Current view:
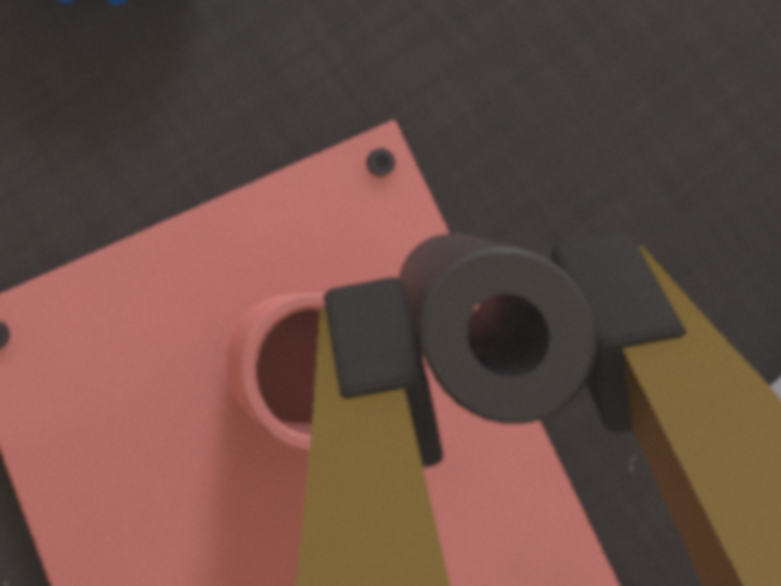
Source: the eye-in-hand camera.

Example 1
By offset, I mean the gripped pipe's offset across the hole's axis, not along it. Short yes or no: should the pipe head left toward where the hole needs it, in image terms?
Yes

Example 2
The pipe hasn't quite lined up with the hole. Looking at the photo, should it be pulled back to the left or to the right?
It should be pulled back to the left.

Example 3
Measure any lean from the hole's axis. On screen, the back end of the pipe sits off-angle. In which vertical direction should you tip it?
Up

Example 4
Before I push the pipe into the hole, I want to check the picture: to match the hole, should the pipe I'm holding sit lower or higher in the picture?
lower

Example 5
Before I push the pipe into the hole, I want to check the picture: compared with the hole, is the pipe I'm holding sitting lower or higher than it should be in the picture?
higher

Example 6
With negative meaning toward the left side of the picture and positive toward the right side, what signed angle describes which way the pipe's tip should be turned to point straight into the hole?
-10°

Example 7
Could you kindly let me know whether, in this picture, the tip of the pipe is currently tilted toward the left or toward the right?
The tip is tilted toward the right.
